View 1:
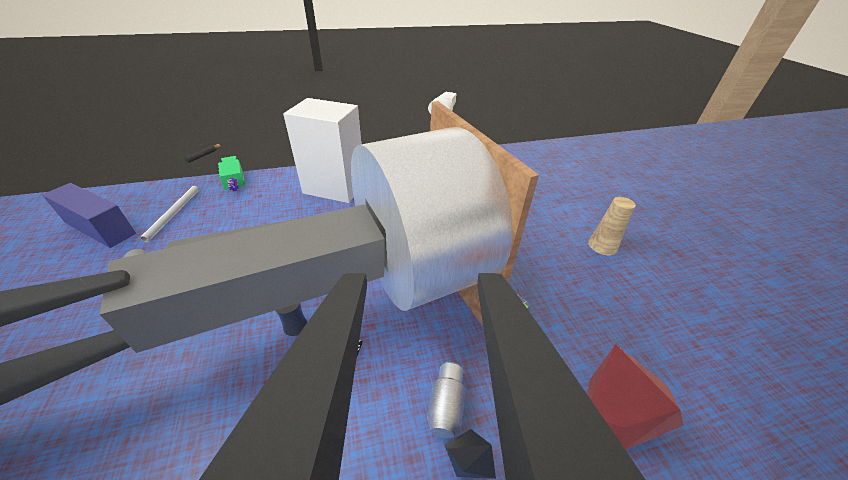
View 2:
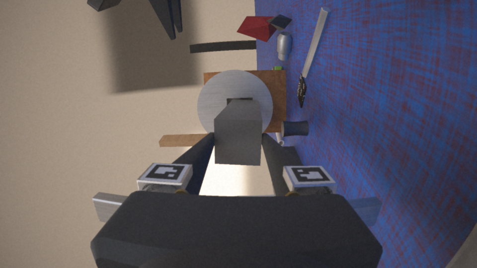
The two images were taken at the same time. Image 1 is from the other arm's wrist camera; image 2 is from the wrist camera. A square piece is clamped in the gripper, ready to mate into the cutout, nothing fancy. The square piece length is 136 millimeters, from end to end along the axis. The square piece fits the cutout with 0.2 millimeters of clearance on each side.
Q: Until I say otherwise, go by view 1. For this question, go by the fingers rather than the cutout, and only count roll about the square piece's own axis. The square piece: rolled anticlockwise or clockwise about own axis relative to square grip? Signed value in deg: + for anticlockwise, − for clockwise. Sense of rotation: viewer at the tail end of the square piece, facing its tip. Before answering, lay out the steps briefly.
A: Across its tip, its midline runs from [365, 224] to [384, 258]
Square in the fingers, that would run from [365, 224] to [384, 258]
So it's rolled about 0°
Final answer: 0
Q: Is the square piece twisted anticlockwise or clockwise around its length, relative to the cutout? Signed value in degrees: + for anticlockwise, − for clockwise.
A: -3
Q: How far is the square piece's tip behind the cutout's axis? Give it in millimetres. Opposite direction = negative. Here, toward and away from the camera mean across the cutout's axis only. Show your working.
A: Tip at [374, 240], cutout at [376, 235]
Gap along the axis ≈ 0.8 mm
Pushed straight in, it lands at [375, 240]
Its miss has a component of 2.3 px away from the viewer
Scale that way ≈ 0.35 px/mm
Offset = 2.3 / 0.35 = 6.6 mm
Final answer: 6.6
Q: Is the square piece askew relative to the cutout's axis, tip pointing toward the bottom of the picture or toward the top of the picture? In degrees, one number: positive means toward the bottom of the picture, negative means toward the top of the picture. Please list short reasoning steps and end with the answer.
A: Tip at [374, 240]
50 mm back along its center line: [295, 261]
If it were straight, that would be at [296, 263]
The difference has a component of 2.2 px toward the top of the picture
At about 1.67 px/mm, that's 2.2 / 1.67 = 1.3 mm
Its tail end leans asin(1.3 / 50) = 1° that way, so its tip points toward the bottom of the picture
Final answer: 1
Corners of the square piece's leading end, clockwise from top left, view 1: [364, 204], [384, 238], [384, 276], [366, 242]
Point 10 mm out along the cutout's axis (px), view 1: [361, 239]
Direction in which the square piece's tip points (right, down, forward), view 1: [0.90, -0.25, 0.37]
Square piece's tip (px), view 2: [245, 112]
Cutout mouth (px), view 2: [240, 110]
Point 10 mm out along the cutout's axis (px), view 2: [240, 112]
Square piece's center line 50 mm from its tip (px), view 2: [243, 120]
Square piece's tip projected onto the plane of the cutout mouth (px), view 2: [245, 112]
